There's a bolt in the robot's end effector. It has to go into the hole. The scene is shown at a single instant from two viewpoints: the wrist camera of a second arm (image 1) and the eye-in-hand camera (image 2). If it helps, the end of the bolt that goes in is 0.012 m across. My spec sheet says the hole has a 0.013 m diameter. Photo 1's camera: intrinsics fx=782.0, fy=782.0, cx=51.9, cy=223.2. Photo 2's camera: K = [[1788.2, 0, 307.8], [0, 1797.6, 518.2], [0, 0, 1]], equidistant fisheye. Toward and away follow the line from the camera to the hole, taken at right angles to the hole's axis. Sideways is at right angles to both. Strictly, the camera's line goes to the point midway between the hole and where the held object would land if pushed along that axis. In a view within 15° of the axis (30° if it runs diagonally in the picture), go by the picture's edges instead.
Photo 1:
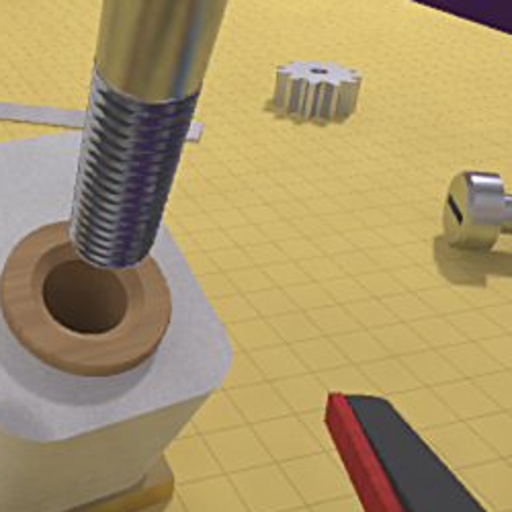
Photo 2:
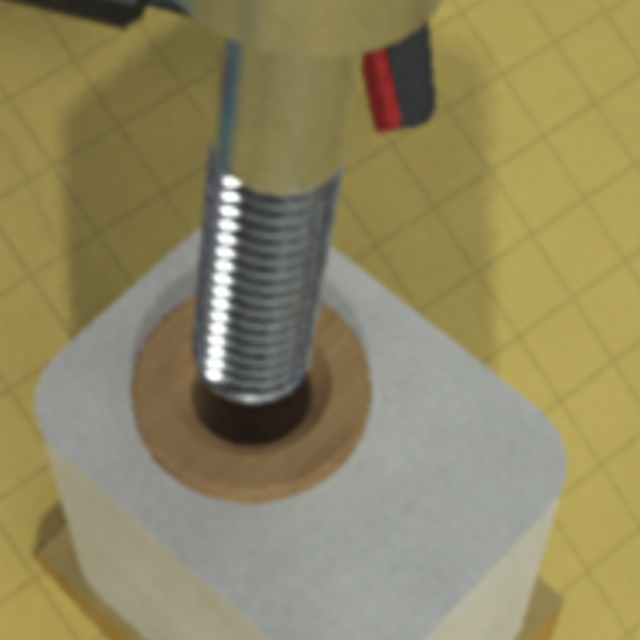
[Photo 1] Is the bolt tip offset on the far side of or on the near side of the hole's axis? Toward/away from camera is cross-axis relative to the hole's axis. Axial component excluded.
Far side
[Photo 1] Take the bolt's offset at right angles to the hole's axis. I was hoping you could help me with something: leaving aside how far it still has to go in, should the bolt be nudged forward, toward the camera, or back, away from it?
forward
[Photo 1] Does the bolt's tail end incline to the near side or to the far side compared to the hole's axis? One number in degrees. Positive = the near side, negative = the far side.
5
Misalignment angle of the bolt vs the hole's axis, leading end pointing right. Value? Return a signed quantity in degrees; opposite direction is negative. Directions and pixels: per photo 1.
6
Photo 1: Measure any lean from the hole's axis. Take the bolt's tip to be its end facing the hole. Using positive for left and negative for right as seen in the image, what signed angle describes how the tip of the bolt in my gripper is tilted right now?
-6°
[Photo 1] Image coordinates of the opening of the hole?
(88, 288)
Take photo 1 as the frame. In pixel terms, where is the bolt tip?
(110, 235)
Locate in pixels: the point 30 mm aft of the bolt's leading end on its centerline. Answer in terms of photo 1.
(147, 75)
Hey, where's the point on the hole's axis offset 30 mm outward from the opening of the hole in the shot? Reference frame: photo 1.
(148, 150)
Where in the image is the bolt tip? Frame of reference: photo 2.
(250, 355)
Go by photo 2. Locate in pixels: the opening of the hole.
(251, 382)
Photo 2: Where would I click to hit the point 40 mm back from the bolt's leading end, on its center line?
(286, 76)
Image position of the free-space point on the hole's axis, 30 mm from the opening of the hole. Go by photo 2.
(241, 222)
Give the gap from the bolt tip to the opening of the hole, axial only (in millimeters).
10 mm
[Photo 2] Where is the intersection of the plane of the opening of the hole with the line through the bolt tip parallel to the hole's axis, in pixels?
(253, 403)
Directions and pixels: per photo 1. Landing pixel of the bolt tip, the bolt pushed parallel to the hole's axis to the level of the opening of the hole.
(93, 275)
